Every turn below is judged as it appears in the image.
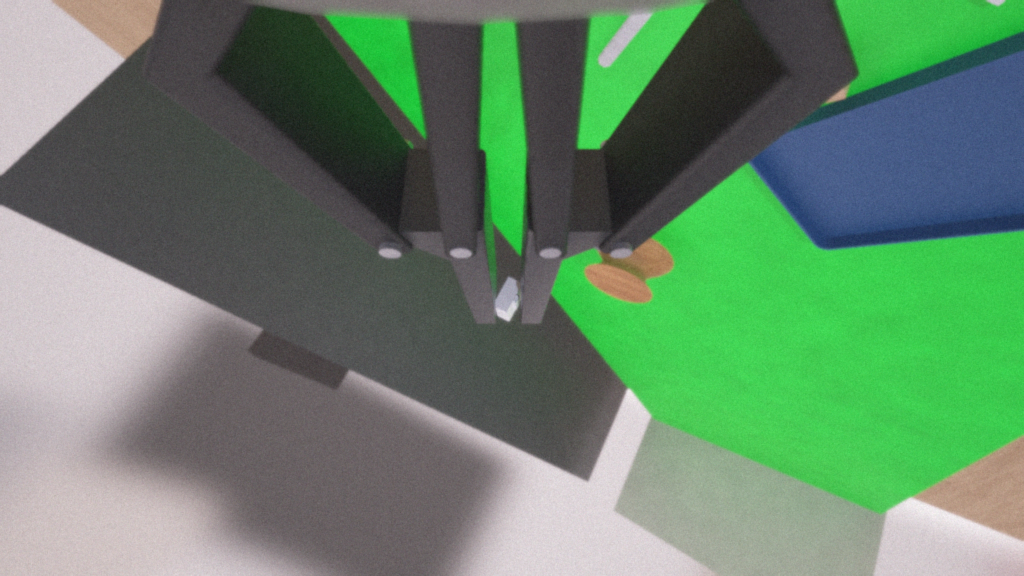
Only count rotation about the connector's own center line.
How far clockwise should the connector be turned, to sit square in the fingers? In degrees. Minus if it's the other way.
-27.8
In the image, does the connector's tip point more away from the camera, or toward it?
Away
